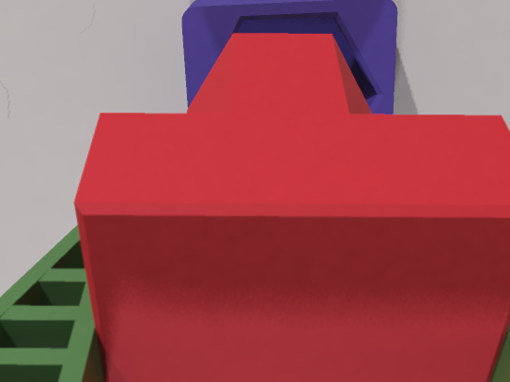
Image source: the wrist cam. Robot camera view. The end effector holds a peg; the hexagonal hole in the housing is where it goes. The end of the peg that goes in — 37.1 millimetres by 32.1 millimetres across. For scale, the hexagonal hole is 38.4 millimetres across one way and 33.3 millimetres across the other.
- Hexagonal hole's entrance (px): (290, 98)
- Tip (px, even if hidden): (278, 108)
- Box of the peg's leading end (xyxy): [199, 36, 359, 170]
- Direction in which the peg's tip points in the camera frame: [0.01, -0.66, 0.75]
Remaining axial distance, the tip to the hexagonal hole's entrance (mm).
Hard to tell when looking along the axis: roughly 0 to 18 mm. A side view would help.
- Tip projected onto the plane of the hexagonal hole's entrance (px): (276, 94)
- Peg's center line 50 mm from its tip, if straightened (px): (289, 183)
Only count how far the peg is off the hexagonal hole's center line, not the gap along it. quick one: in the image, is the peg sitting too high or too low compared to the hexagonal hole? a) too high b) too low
a
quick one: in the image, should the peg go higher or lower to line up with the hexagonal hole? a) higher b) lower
b
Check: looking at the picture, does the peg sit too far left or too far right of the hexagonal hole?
Too far left
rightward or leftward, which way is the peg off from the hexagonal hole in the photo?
leftward
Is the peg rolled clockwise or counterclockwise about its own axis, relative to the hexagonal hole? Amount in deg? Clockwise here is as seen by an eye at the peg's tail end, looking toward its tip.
Clockwise, 3°
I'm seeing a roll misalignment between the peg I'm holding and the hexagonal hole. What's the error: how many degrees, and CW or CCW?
3° CW
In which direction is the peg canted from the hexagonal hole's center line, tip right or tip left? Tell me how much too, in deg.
Left, 1°
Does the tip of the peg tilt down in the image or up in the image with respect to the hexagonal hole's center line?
Up
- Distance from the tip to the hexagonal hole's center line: 3 mm
